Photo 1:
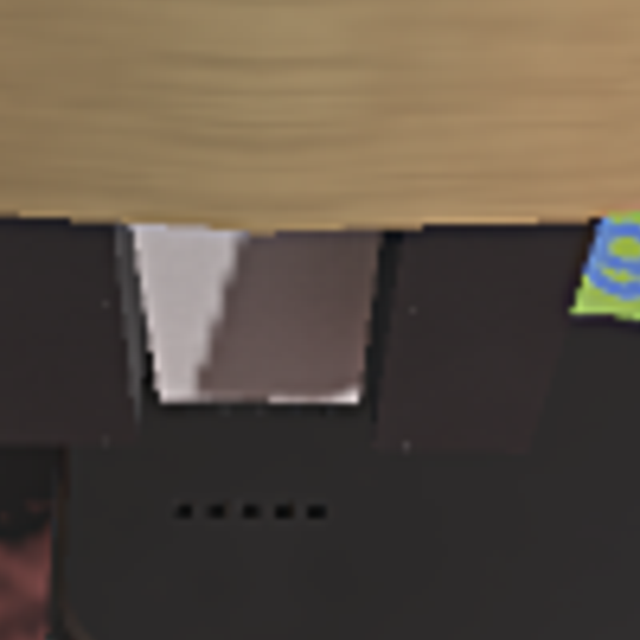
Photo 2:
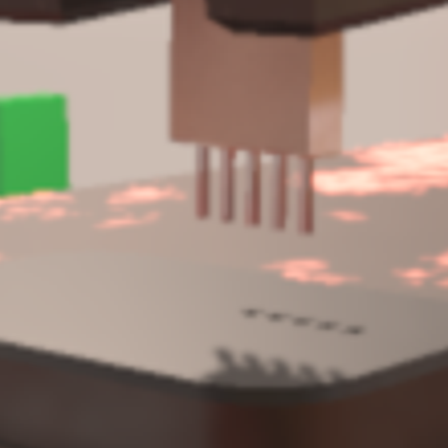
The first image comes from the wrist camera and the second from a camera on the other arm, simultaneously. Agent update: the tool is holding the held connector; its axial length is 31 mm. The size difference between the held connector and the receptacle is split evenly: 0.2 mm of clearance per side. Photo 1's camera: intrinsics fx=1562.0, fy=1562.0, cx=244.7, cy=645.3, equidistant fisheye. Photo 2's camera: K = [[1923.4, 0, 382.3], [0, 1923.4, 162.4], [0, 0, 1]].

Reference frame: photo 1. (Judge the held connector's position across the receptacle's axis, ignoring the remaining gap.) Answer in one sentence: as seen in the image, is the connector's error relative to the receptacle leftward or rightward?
Its error is rightward.
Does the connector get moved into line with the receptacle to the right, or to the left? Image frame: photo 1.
left
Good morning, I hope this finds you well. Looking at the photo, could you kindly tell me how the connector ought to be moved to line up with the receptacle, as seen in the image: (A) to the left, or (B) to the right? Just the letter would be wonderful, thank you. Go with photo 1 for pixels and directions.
A
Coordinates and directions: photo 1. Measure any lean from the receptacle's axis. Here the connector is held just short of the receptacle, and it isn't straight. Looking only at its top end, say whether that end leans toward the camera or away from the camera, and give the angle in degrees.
Toward the camera, 2°
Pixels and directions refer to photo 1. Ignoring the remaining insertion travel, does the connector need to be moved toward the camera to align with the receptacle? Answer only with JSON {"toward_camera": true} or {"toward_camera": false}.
{"toward_camera": true}
